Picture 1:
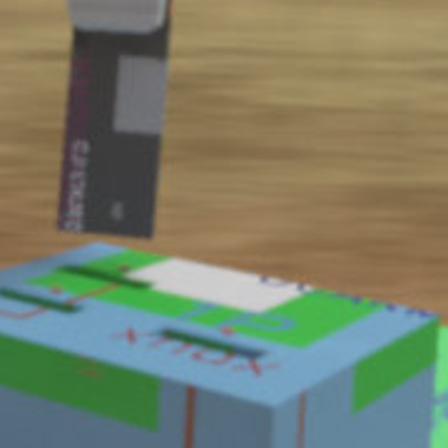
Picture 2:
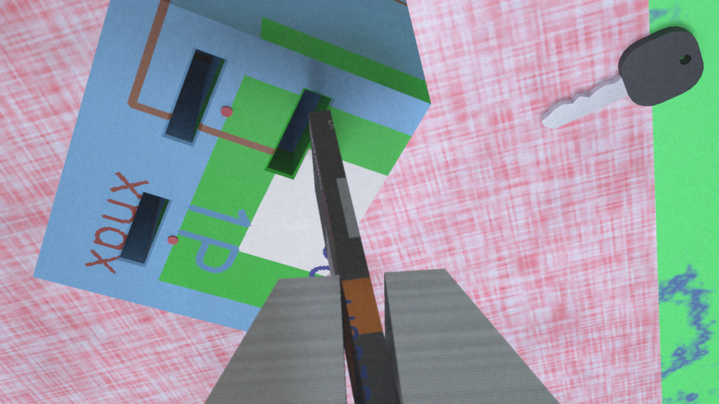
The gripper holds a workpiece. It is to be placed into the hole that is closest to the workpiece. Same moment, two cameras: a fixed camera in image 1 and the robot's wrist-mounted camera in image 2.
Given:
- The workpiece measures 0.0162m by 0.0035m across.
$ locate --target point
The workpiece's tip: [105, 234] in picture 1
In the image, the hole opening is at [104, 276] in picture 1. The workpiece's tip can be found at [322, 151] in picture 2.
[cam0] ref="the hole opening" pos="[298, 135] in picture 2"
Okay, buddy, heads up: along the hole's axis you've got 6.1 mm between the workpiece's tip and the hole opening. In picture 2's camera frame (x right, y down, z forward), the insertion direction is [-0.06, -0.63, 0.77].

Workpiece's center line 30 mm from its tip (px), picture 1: [119, 55]
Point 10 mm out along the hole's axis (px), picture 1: [107, 216]
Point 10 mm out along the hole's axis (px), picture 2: [298, 170]
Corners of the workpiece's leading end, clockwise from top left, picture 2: [308, 111], [330, 109], [334, 187], [314, 189]
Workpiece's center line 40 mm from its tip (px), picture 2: [361, 338]
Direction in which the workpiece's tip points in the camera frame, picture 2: [-0.16, -0.64, 0.75]
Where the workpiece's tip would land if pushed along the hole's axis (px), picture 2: [321, 130]
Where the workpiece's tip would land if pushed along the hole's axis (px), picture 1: [103, 269]
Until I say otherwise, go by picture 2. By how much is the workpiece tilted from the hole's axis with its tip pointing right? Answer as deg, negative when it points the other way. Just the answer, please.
-6.1
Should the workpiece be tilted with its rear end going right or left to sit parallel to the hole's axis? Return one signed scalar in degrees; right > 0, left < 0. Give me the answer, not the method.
-6.1
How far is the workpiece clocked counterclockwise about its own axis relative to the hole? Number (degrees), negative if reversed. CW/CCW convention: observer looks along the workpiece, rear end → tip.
26.8
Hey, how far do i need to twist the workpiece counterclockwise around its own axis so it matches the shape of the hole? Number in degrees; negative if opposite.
-26.8
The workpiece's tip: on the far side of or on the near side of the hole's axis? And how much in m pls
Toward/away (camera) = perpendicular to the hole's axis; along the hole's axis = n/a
Near side, 0.001 m
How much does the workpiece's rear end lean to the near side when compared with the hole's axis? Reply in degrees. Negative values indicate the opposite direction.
-0.9
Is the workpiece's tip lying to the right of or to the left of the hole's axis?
Right
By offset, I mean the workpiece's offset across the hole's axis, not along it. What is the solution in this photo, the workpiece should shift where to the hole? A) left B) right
A
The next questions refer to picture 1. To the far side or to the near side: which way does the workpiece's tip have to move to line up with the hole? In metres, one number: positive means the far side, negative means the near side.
-0.004
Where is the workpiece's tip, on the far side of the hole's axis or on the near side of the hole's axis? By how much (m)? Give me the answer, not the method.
Far side, 0.004 m
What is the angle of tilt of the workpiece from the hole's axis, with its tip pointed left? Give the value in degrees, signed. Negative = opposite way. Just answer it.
2.2
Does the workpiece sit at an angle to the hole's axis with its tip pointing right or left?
Left
